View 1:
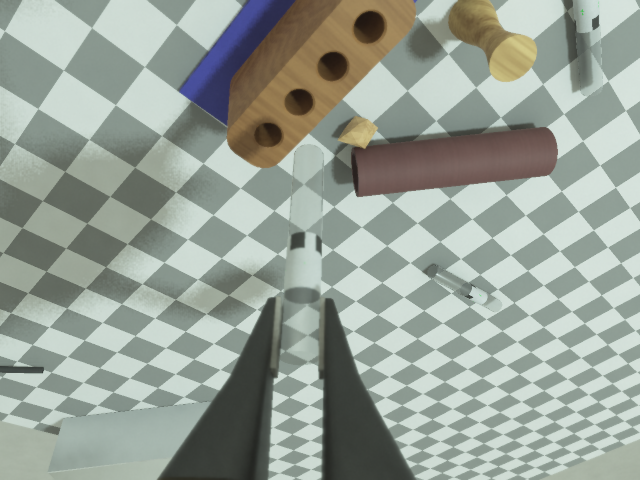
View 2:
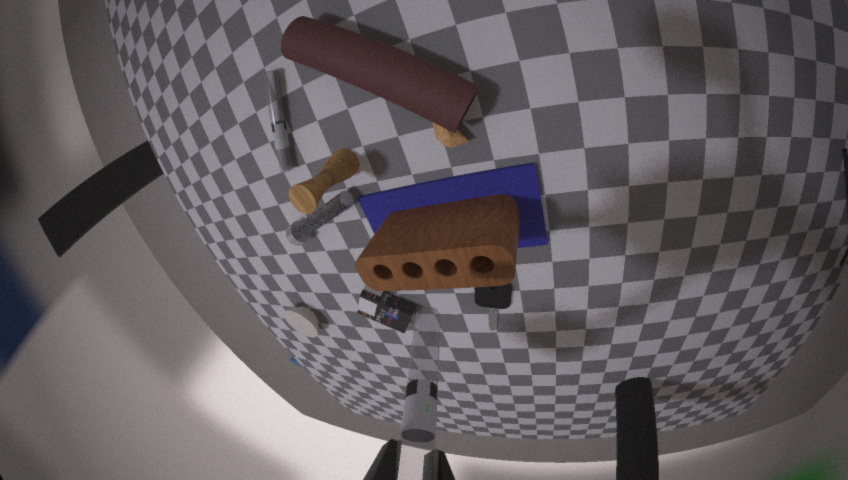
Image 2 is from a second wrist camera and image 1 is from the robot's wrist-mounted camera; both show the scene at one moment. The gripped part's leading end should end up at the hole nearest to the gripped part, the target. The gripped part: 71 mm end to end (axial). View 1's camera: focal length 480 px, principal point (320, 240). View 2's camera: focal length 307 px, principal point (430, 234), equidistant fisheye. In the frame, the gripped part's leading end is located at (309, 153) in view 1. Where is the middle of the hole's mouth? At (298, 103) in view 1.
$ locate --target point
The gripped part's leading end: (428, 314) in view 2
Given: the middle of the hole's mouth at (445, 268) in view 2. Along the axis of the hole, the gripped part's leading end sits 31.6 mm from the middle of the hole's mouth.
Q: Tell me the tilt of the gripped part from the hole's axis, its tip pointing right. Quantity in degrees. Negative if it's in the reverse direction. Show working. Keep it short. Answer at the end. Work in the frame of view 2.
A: Tip at (428, 314)
50 mm back along its center line: (418, 425)
If it were straight, that would be at (385, 427)
The difference has a component of 29.6 px right
At about 3.23 px/mm, that's 29.6 / 3.23 = 9.2 mm
Its tail end leans asin(9.2 / 50) = 11° that way, so its tip points left
Answer: -11
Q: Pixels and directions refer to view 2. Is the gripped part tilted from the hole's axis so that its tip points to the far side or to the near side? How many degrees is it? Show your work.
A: If it were straight, the gripped part would be seen about 54° from end-on
It's seen about 44° from end-on
Its tail end leans 54 - 44 = 10° to the near side, so its tip points to the far side
Answer: 10° to the far side
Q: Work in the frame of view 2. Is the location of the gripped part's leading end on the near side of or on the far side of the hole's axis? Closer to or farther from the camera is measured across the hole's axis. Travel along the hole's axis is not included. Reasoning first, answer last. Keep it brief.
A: View 2: tip at (428, 314), hole at (445, 268)
View 1: tip at (309, 153), hole at (298, 103)
Let g be the gap along the axis, d the offset away from view 2's camera, and s the offset to the right in view 2
s ≈ -0.2 mm
In view 2 it looks 20.3 mm out along the axis: 0.7 g + 0.71 d = 20.3
In view 1 it looks 16.7 mm out along the axis: 0.45 g - 0.88 d + 0.11 s = 16.7
Solving: g = 31.8 mm, d = -2.7 mm
Answer: Near side
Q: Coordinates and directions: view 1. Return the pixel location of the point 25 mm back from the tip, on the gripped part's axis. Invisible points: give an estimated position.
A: (306, 212)
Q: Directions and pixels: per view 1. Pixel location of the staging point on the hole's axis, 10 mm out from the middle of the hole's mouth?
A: (301, 116)
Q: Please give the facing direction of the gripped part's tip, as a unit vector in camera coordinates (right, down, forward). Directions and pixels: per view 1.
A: [0.02, -0.83, 0.56]
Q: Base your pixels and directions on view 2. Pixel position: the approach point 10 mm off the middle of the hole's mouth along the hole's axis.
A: (440, 283)
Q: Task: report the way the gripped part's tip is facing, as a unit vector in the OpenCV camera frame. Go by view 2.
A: [0.05, -0.48, 0.88]
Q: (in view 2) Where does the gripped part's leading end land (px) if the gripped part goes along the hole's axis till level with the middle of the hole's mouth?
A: (446, 264)
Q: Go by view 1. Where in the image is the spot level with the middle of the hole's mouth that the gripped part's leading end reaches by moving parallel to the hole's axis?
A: (301, 109)
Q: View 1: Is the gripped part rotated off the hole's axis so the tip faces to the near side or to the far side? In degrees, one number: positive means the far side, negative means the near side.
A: -12
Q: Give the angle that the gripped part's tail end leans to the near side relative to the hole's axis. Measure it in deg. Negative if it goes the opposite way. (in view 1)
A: -12
